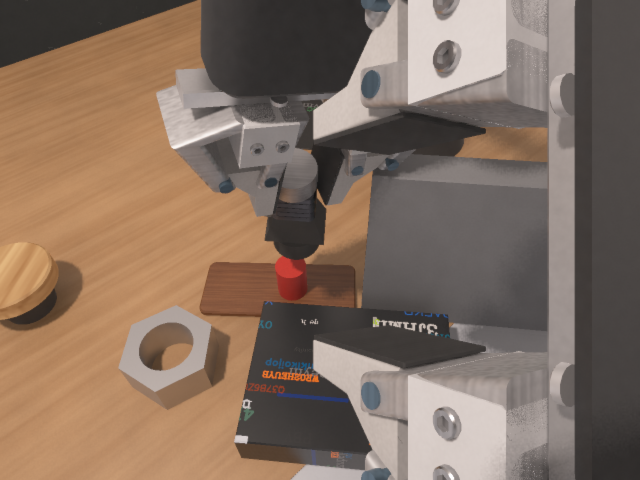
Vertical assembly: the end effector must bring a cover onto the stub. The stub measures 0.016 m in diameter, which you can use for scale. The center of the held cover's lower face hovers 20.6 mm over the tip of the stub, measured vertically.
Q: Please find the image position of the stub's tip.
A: [290, 265]
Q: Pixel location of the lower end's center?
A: [296, 238]
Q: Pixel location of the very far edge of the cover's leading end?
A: [294, 218]
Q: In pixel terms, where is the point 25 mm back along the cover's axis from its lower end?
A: [295, 212]
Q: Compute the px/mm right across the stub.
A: 1.9
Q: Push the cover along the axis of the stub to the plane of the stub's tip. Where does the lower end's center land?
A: [299, 265]
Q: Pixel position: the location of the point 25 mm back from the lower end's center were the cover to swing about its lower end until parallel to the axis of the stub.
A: [293, 201]
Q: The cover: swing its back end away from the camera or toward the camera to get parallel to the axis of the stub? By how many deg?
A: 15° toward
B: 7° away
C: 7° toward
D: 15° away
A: D
